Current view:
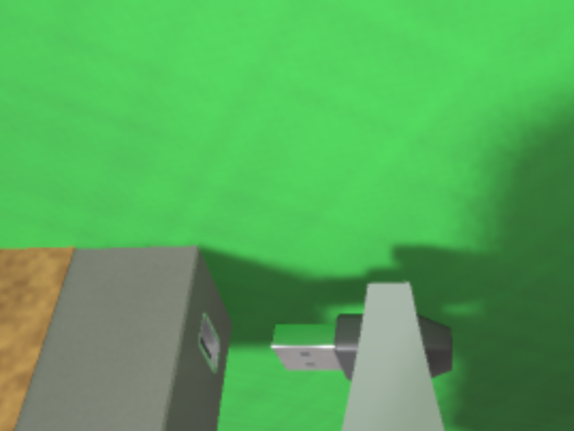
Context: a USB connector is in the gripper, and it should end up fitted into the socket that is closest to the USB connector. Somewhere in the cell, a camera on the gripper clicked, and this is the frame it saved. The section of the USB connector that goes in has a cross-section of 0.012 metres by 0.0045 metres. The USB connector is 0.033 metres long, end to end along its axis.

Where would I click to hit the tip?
(280, 347)
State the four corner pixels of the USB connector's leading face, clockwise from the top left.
(274, 323), (288, 347), (285, 370), (270, 346)
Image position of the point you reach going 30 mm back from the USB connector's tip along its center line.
(438, 349)
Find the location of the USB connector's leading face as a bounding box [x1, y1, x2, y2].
[270, 323, 288, 370]
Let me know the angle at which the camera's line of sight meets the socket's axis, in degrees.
75.1 degrees
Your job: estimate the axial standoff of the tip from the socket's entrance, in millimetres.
13.5 mm
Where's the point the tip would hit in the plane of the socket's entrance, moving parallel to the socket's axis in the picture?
(208, 349)
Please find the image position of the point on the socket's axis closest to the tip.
(280, 341)
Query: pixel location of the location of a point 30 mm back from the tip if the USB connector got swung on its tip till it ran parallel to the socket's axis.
(437, 343)
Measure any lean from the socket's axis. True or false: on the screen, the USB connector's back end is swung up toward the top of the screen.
False
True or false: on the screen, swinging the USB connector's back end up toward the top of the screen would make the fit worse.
False
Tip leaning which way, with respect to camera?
Away from the camera.
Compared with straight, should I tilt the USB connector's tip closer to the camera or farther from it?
Closer to the camera.
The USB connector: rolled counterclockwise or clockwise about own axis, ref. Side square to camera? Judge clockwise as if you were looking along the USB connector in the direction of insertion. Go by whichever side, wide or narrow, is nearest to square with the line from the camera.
clockwise
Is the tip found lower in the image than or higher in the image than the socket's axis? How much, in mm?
lower, 1.0 mm
